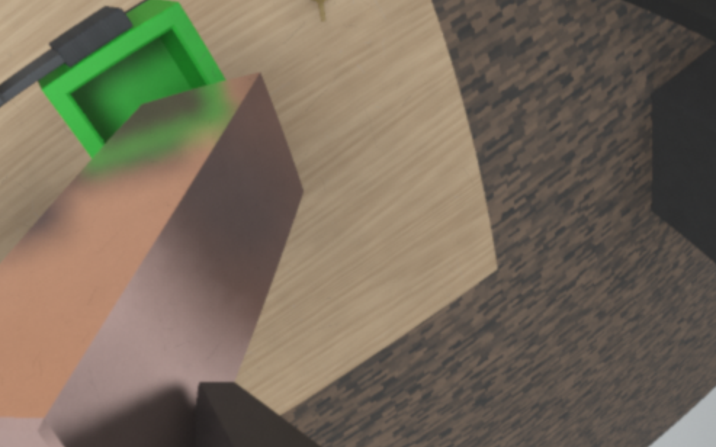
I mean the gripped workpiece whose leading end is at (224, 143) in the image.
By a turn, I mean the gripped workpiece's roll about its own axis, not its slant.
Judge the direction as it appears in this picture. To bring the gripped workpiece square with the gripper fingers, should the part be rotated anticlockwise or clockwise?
clockwise
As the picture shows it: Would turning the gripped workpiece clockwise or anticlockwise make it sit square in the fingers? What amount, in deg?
clockwise, 32°
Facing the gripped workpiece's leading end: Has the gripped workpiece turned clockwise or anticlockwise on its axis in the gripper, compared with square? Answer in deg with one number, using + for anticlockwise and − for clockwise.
-32
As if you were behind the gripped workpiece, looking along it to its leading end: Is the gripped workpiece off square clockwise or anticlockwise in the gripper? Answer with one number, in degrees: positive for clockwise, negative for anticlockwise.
-32
